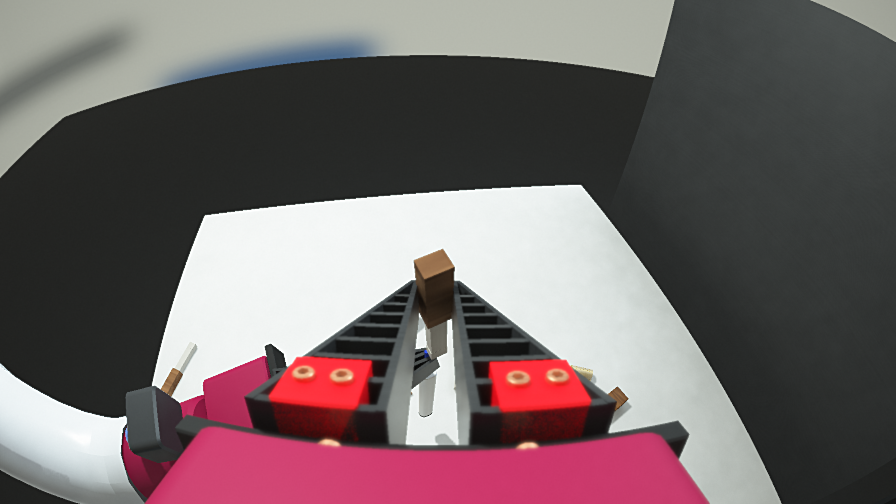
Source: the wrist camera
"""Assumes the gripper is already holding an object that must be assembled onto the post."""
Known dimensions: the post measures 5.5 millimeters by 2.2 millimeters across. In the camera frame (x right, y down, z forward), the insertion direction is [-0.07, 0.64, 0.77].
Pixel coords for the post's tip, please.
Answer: (428, 350)
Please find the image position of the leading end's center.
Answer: (436, 351)
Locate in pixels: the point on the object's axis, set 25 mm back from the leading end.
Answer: (436, 332)
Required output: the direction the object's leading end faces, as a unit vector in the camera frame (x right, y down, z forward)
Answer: [-0.01, 0.63, 0.78]
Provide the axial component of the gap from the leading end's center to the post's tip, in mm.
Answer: 13.7
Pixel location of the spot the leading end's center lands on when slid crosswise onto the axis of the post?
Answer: (429, 340)
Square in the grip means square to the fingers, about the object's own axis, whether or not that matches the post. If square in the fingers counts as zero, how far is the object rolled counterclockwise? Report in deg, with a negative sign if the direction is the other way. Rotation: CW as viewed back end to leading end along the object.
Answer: 27
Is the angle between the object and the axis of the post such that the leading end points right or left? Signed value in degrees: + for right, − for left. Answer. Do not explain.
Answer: 3
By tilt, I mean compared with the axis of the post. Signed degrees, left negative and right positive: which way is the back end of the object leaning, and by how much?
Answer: -3°
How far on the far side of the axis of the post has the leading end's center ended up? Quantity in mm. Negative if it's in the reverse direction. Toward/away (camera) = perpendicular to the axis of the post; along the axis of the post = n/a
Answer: -6.3
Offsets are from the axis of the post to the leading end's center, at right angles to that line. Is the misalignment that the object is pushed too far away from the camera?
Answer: No
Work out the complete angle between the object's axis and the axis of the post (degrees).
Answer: 3
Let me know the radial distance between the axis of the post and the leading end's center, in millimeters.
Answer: 7.8
